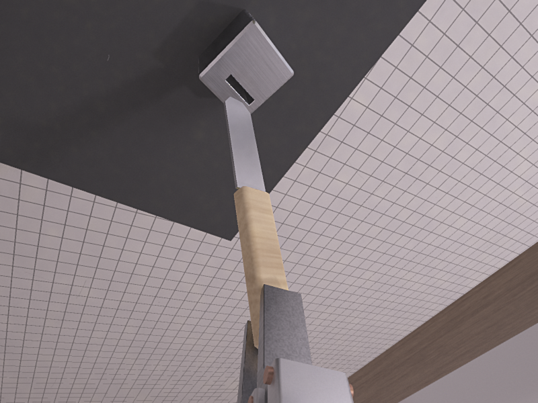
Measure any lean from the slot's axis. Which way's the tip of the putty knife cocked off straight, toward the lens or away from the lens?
Toward

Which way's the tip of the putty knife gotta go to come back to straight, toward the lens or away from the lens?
Away

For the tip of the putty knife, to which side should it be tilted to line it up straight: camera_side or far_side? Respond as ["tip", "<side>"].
["tip", "far_side"]

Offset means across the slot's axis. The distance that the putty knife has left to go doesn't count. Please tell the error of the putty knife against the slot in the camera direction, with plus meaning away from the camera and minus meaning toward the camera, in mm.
+2.2 mm

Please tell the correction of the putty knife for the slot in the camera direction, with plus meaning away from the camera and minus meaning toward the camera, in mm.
-2.2 mm

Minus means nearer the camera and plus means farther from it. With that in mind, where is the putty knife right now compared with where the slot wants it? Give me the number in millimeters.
+2.2 mm

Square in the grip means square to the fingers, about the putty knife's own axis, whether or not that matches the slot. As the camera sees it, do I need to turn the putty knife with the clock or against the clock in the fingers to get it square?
against

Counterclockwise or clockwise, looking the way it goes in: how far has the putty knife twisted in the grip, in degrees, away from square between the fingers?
clockwise, 12 degrees

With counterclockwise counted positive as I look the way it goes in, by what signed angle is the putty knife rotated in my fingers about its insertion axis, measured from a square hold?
-12°

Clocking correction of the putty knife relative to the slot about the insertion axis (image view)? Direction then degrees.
CW 14 deg

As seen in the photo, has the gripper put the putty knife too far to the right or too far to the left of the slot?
It has put it too far to the left.

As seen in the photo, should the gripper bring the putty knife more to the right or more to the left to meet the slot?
It should bring it more to the right.

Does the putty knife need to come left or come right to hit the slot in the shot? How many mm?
Right, 4.9 mm
